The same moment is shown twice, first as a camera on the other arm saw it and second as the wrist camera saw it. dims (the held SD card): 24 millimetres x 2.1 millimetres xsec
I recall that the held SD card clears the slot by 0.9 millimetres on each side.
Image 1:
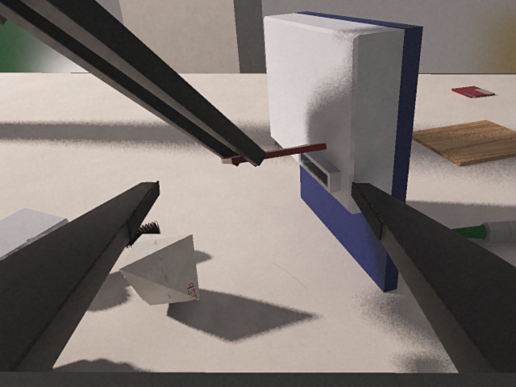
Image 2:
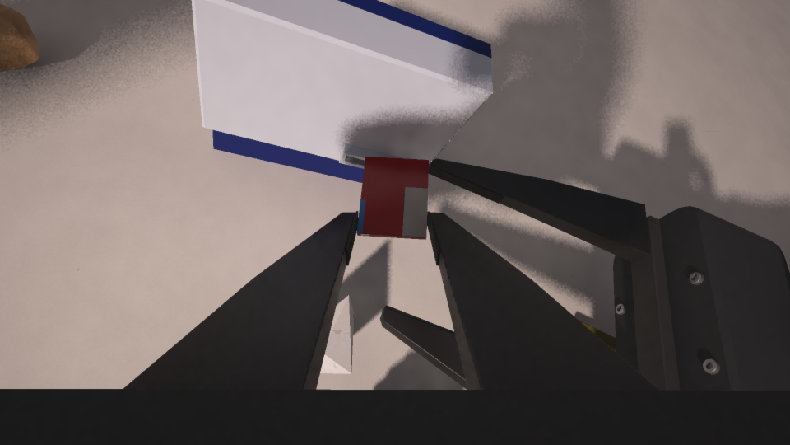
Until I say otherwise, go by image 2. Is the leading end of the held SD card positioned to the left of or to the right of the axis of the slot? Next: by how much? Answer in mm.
7.5 mm right
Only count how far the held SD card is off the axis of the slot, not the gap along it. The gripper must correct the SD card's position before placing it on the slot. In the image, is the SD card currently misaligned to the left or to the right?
To the right
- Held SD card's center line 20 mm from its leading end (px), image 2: (393, 205)
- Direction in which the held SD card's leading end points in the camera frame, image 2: [0.06, -0.90, 0.43]
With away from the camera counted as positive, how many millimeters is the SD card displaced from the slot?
-8.2 mm
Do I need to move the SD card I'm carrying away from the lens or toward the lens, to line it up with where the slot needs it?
I need to move it away from the lens.
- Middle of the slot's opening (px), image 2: (377, 166)
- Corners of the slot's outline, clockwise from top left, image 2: (347, 156), (408, 171), (405, 176), (344, 161)
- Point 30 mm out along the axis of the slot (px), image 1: (235, 182)
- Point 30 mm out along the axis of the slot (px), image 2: (372, 236)
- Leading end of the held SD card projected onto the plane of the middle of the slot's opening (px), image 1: (317, 146)
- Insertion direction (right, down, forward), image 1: [0.96, -0.19, 0.22]
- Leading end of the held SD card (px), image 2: (397, 159)
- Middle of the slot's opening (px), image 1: (312, 167)
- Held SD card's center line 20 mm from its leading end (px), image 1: (259, 155)
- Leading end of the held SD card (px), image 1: (313, 147)
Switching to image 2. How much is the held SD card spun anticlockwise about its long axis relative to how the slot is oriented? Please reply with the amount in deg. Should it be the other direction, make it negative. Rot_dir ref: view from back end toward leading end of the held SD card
+21
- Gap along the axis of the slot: 1.4 mm
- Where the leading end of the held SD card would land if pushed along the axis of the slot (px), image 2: (397, 156)
